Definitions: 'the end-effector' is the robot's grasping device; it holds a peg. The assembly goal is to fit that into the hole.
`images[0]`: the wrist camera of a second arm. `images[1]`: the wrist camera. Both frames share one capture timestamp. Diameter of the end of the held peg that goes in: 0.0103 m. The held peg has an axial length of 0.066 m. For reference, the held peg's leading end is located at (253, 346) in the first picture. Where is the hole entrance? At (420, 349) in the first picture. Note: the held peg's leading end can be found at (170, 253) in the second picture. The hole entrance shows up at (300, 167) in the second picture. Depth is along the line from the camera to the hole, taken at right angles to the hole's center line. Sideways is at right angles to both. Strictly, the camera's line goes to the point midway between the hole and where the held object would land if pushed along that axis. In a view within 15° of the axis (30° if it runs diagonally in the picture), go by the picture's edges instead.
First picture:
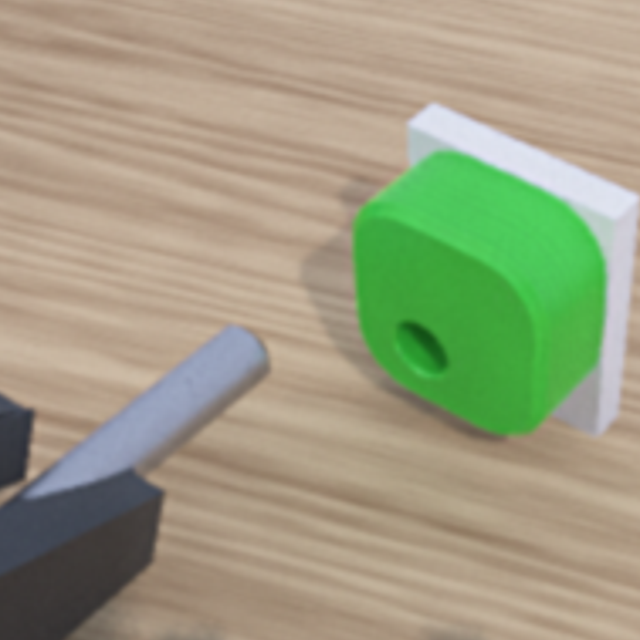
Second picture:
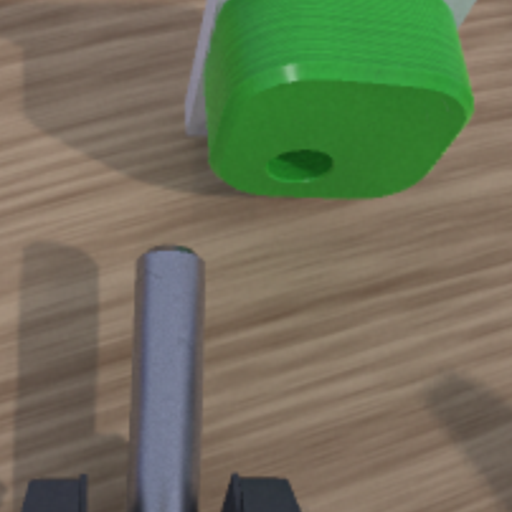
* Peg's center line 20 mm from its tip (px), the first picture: (163, 419)
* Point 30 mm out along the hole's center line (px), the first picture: (300, 460)
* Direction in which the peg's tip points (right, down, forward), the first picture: [0.61, -0.62, 0.50]
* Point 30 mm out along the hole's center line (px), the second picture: (317, 348)
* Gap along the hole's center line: 1.57 cm
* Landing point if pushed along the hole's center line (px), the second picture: (166, 160)
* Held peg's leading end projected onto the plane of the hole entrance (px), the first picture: (316, 293)
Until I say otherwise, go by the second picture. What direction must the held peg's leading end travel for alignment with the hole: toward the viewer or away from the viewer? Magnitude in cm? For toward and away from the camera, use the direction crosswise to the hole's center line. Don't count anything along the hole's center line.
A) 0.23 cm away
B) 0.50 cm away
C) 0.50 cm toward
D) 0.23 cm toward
B
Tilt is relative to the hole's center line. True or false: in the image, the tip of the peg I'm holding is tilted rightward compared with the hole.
True
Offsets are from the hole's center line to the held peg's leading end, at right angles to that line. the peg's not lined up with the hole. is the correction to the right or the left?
to the right
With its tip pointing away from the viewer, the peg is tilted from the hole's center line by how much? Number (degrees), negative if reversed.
-2
